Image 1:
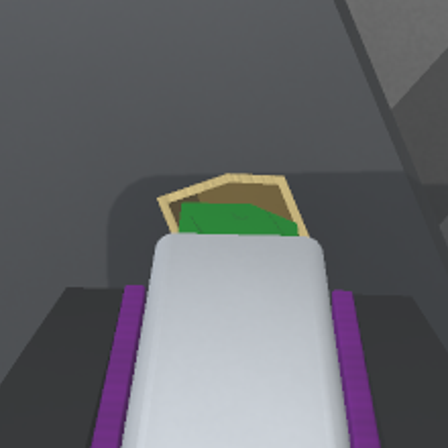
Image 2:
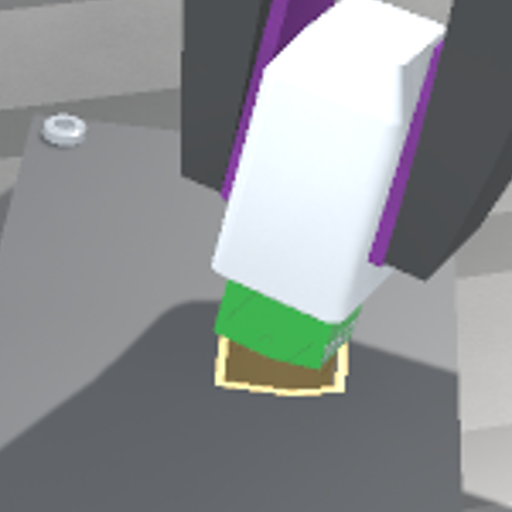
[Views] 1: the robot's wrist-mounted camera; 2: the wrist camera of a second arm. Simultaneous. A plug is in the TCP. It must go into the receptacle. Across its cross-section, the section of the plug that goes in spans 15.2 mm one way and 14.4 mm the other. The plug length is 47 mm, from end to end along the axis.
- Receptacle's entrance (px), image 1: [242, 240]
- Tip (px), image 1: [238, 263]
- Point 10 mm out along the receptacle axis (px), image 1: [233, 298]
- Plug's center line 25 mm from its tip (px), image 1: [236, 442]
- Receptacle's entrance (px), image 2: [281, 357]
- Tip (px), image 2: [286, 331]
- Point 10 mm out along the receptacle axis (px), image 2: [292, 295]
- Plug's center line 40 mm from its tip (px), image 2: [362, 74]
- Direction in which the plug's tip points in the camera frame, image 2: [-0.08, 0.82, 0.57]
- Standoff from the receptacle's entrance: 4 mm
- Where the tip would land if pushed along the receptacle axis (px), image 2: [281, 357]
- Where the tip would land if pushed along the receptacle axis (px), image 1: [242, 240]
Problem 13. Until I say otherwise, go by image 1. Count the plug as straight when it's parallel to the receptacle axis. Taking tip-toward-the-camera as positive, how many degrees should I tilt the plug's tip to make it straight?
3 degrees
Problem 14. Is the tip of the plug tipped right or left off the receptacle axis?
Left
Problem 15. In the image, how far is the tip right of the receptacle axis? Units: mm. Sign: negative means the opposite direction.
0
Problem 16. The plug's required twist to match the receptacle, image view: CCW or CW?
CCW
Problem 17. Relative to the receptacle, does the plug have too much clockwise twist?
Yes.
